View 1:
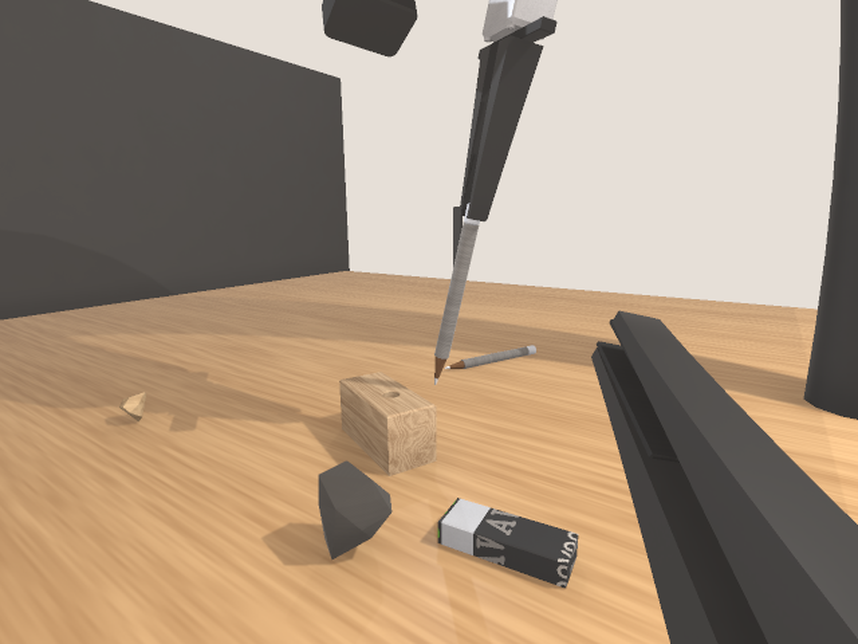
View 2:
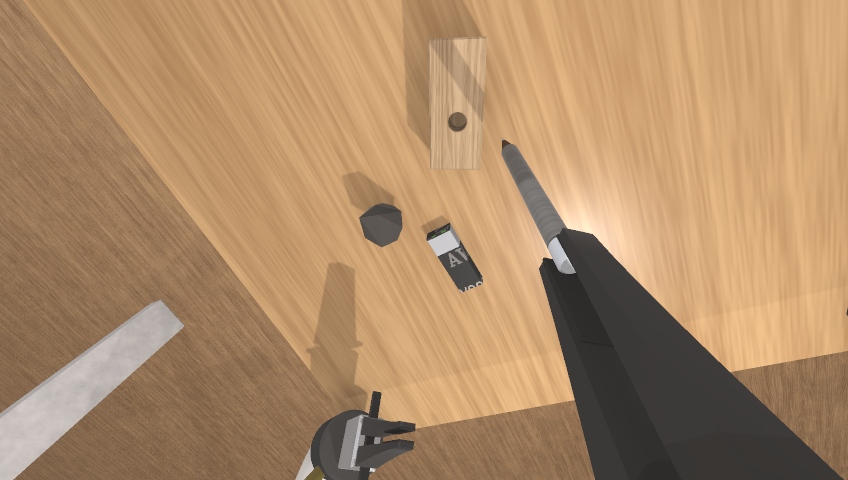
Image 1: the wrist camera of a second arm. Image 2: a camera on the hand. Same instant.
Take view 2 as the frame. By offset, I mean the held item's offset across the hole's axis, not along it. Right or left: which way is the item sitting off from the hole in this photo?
right
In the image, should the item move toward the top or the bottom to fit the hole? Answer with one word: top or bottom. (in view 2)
top
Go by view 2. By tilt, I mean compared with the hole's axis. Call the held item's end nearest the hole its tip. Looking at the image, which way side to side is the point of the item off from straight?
Left
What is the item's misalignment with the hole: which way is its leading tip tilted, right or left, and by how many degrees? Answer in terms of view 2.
Left, 8 degrees
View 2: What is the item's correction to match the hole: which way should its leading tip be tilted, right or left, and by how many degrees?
Right, 8 degrees
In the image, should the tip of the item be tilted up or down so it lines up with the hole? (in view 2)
down
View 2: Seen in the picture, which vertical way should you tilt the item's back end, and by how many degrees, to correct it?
Up, 10°
